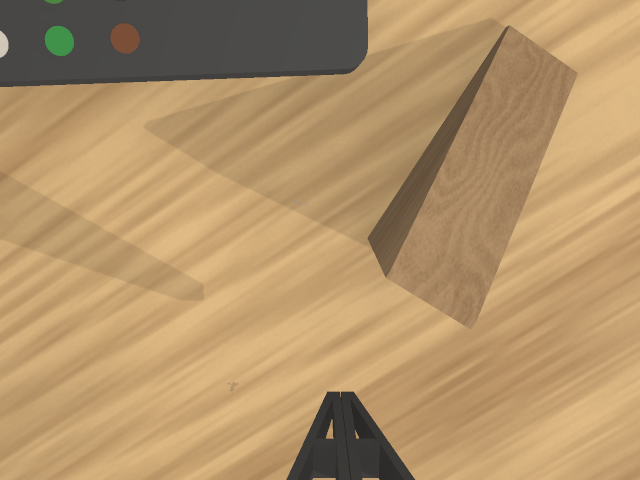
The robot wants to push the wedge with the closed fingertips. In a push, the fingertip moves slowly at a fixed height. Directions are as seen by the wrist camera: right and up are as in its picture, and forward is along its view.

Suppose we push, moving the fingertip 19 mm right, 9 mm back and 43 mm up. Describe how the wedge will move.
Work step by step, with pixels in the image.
The push goes from (340, 400) to (418, 233).
In the image, it goes mostly up.
The center of mass is at (460, 194). Projected to the push's height, it's at (475, 202).
The push's line passes left of the center of mass.
Pushing up, left of the center of mass, turns it clockwise.
Answer: It slides, and turns clockwise by about 5° (seen from above).
